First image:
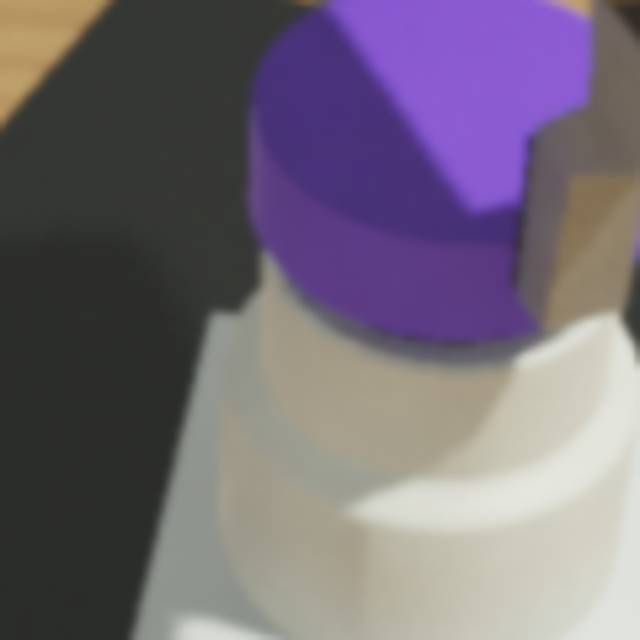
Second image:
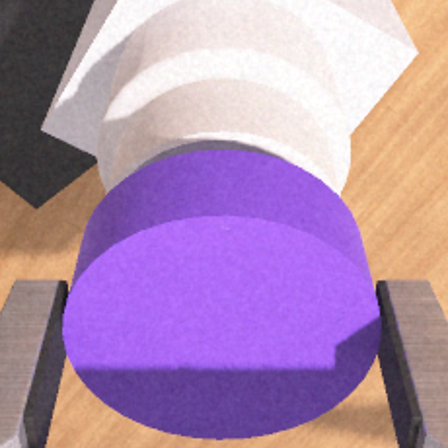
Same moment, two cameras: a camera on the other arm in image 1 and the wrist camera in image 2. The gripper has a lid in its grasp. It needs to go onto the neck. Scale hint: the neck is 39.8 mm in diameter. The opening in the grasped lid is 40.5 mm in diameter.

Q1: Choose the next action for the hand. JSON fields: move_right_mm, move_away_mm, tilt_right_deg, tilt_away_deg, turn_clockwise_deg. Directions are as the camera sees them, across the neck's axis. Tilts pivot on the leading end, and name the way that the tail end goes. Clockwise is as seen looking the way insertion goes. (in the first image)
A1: {"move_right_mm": 0.1, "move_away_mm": -0.1, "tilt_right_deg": 0, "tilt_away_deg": 0, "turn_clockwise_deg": 0}
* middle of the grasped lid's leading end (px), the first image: (448, 201)
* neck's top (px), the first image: (445, 241)
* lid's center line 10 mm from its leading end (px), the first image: (454, 132)
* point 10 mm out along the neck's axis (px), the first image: (451, 173)
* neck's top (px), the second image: (223, 237)
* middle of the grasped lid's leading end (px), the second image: (222, 263)
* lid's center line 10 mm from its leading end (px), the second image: (222, 316)
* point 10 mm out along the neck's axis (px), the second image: (222, 284)
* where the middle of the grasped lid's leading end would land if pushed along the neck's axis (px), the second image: (222, 237)
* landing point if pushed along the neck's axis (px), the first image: (444, 240)

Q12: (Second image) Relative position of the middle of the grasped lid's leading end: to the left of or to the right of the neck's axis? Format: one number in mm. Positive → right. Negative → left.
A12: -0.2
